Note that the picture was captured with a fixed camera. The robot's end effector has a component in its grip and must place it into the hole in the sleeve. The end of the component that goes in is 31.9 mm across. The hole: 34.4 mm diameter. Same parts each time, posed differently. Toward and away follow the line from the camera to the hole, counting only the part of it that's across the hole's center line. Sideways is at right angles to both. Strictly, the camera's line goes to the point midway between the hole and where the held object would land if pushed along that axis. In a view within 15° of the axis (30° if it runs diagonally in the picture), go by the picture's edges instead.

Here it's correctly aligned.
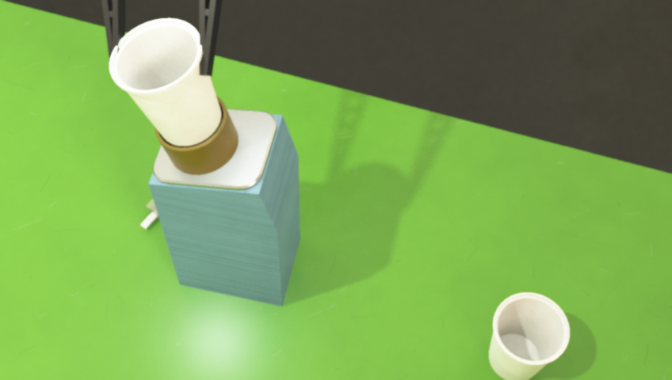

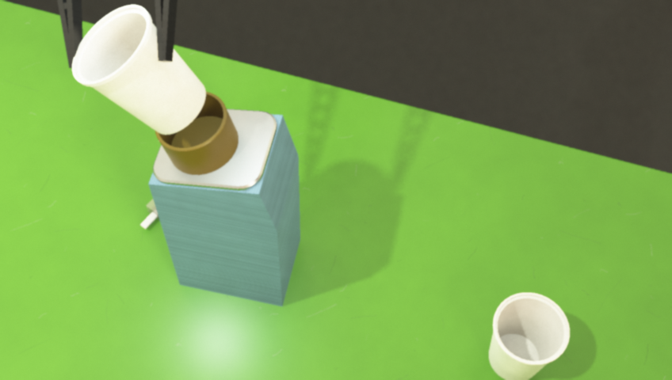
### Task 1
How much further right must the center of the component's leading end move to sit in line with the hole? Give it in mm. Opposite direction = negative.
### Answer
+2
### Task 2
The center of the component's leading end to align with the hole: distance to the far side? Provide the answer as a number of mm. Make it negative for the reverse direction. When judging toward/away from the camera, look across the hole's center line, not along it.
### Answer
+2
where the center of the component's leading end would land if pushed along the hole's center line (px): [188, 124]

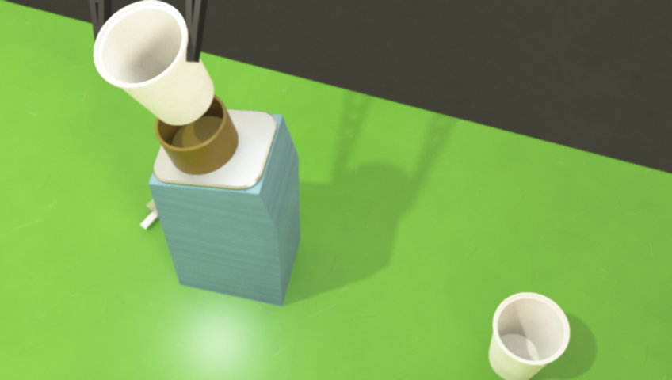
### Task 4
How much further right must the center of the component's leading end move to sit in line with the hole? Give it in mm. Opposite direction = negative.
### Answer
-2
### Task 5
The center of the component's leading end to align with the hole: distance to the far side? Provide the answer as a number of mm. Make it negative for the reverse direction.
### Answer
-4
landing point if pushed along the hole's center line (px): [192, 113]

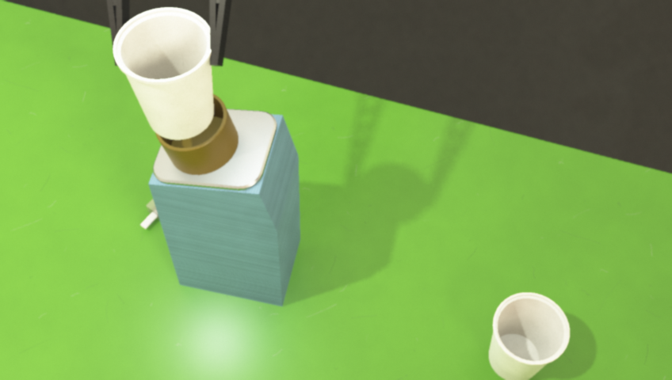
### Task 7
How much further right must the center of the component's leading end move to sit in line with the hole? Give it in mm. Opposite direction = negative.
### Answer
+3
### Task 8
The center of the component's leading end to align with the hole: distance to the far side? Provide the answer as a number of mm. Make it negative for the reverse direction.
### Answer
+4
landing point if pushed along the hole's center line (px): [188, 126]

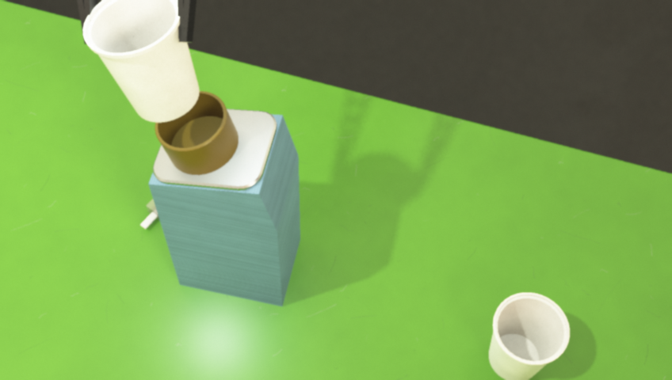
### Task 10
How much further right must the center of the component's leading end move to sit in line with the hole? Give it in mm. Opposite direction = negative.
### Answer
+5
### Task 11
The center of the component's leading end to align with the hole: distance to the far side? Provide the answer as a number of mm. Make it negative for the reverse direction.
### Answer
+1
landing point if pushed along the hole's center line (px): [182, 125]

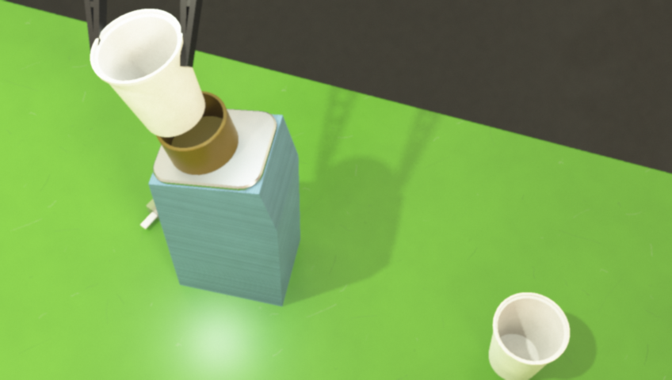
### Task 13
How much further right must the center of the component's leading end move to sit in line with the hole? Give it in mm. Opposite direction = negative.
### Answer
+5
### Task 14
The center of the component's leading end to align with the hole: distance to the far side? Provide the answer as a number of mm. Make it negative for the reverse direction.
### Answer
-6
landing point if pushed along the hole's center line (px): [177, 115]

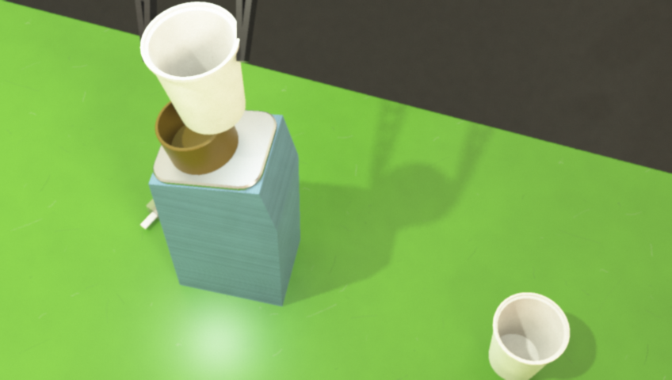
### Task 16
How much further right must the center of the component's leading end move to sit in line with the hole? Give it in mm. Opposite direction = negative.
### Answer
-13
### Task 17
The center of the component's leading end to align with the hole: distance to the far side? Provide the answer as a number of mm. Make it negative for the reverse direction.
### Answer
+10
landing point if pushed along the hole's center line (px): [220, 122]

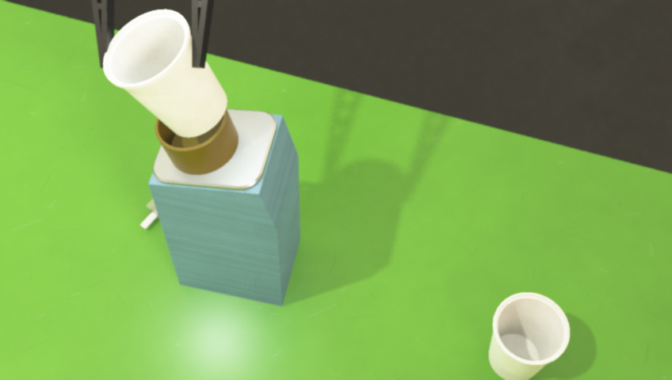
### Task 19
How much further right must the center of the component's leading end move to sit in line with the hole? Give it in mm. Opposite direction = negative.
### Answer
-6
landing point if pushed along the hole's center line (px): [201, 116]
